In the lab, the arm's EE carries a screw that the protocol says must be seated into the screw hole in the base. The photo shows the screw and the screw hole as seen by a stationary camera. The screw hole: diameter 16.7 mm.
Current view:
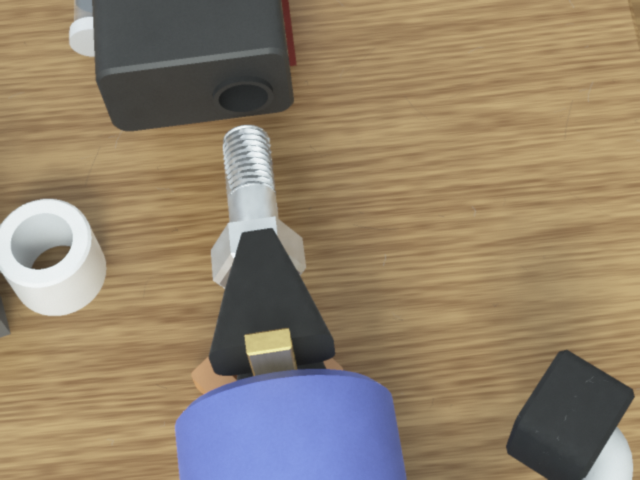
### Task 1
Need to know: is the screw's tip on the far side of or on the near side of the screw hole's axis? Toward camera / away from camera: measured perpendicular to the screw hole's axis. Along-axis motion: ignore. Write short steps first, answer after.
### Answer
Leading end at (245, 139), screw hole at (243, 98)
Gap along the axis ≈ 13.2 mm
Pushed straight in, it lands at (242, 106)
Its miss has a component of 7.8 px to the far side
Scale that way ≈ 1.63 px/mm
Offset = 7.8 / 1.63 = 4.8 mm
Answer: Far side
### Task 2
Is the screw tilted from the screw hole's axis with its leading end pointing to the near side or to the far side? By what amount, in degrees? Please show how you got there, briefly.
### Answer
If it were straight, the screw would be seen about 59° from end-on
It's seen about 48° from end-on
Its back end leans 59 - 48 = 11° to the near side, so its leading end points to the far side
Answer: Far side, 11 degrees
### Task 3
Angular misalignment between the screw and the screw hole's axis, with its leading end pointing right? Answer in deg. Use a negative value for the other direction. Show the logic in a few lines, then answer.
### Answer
Leading end at (245, 139)
30 mm back along its center line: (253, 209)
If it were straight, that would be at (254, 219)
The difference has a component of 0.2 px left
At about 3.13 px/mm, that's 0.2 / 3.13 = 0.1 mm
Its back end leans asin(0.1 / 30) = 0° that way
Answer: 0
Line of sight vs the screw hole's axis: 57 degrees
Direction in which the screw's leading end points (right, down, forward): [-0.11, -0.79, 0.60]
